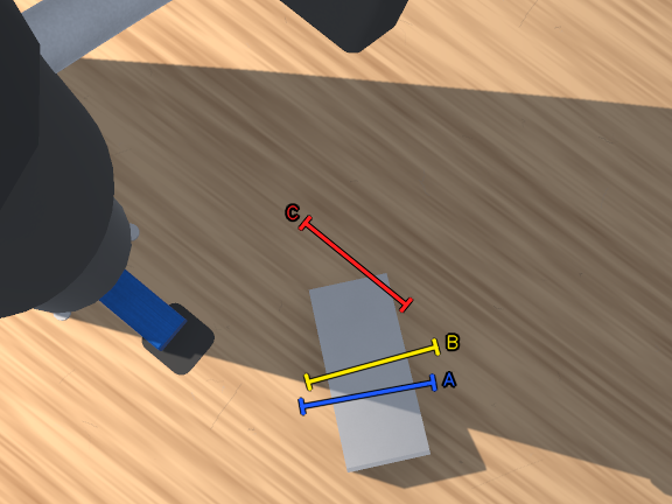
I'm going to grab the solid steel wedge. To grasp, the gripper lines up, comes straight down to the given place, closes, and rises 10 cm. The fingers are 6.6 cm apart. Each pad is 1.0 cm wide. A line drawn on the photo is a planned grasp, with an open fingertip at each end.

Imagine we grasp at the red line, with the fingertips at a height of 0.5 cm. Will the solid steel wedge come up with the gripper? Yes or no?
No
